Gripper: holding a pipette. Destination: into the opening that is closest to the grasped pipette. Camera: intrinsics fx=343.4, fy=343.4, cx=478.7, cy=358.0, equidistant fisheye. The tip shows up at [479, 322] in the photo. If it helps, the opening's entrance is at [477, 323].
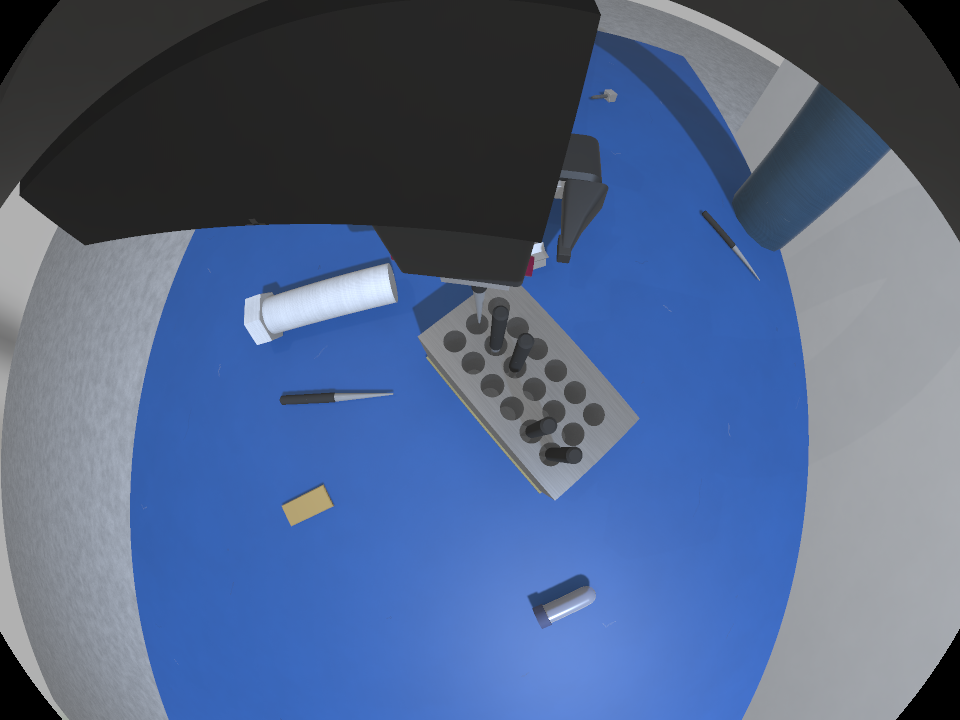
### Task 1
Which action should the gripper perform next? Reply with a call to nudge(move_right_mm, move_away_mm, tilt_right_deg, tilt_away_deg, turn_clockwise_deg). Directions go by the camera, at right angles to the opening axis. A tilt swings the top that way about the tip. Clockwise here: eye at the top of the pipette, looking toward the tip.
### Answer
nudge(-1.1, -0.4, 0, 0, 0)
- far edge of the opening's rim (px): [477, 313]
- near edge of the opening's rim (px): [477, 334]
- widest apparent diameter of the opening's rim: 23 px
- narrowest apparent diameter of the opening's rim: 21 px
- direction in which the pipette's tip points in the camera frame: [0.00, 0.26, 0.97]
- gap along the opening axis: 1.3 mm
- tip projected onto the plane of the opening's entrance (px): [479, 323]
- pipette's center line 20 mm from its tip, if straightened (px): [479, 306]
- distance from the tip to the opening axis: 1.1 mm
